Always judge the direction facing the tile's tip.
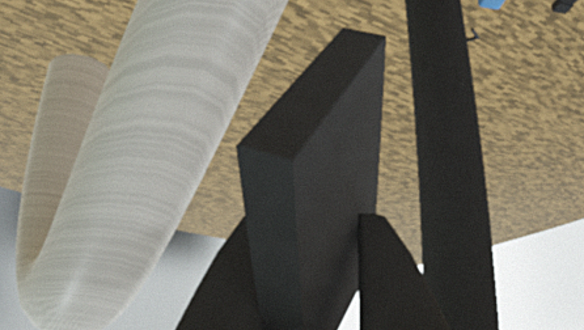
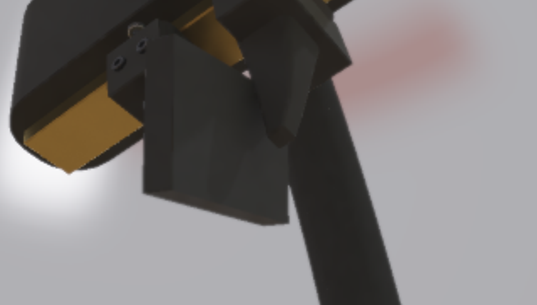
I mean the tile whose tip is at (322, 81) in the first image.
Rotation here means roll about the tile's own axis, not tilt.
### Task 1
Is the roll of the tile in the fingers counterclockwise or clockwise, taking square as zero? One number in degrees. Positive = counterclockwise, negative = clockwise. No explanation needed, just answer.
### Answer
-23

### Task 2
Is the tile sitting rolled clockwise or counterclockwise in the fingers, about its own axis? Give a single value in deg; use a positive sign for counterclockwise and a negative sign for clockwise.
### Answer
-23

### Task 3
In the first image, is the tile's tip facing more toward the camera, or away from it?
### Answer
Toward
